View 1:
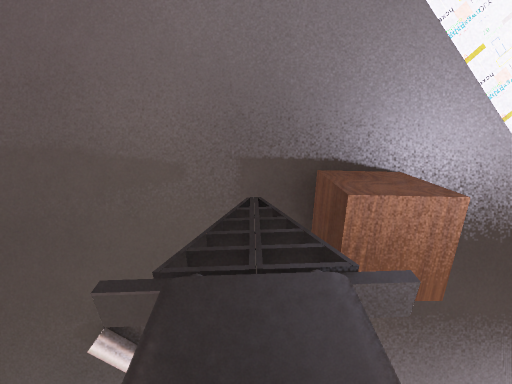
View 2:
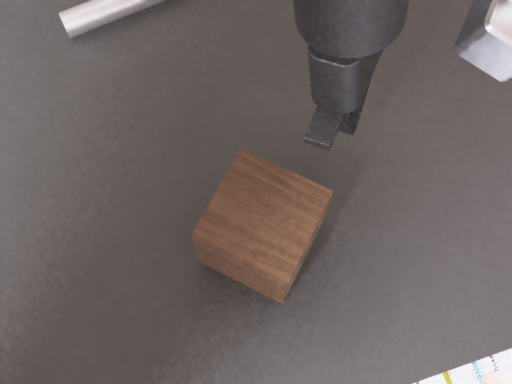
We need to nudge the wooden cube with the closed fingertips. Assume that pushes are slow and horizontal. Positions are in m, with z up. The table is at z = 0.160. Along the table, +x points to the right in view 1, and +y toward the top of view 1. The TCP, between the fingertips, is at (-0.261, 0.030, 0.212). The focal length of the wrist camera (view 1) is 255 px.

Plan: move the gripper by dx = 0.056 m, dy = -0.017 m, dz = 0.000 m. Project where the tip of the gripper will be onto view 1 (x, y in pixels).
(354, 233)

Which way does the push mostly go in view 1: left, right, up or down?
right

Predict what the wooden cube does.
It slides along with almost no turn.
